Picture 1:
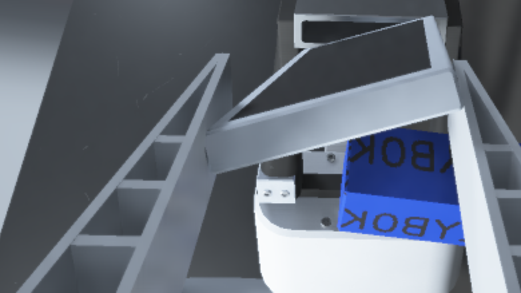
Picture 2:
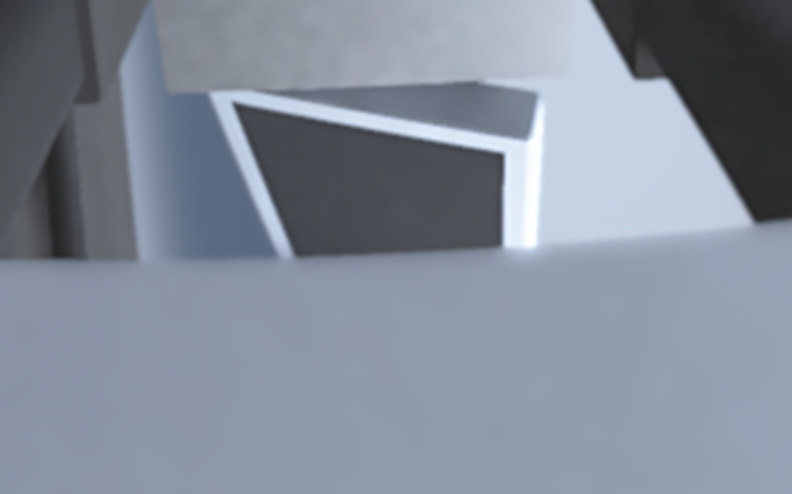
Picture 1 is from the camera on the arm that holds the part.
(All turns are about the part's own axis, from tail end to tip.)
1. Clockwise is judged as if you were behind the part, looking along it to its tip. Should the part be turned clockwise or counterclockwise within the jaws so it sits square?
clockwise
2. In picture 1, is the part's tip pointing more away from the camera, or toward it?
away
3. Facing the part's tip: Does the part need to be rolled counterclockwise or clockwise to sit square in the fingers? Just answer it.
counterclockwise
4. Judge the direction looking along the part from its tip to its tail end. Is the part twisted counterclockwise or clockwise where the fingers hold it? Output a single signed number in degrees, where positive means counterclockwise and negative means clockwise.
-17
